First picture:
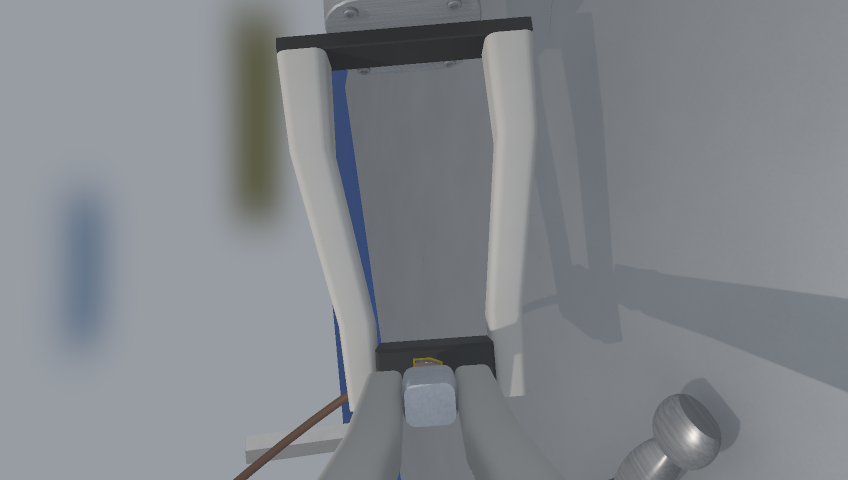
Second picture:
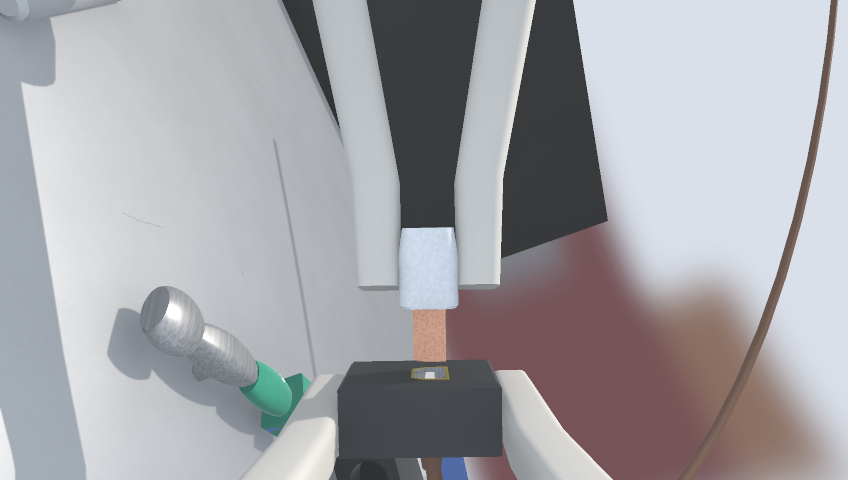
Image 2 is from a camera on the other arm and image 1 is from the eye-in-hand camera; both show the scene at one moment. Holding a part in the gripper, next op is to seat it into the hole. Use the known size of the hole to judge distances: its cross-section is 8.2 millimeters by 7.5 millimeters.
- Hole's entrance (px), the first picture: [428, 373]
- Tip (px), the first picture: [428, 376]
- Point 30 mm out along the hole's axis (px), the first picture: [430, 400]
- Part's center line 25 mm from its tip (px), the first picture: [429, 399]
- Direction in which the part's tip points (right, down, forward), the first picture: [0.00, 0.07, 1.00]
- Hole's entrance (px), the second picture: [429, 373]
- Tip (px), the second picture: [429, 357]
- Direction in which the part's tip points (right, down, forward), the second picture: [0.02, 1.00, 0.03]
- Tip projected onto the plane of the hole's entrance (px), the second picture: [430, 373]
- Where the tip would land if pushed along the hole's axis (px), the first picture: [428, 373]

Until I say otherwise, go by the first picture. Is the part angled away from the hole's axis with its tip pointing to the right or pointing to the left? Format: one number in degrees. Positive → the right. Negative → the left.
0.1

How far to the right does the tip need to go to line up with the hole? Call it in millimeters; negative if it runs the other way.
0.0

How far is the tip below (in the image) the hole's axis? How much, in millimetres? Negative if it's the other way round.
0.0
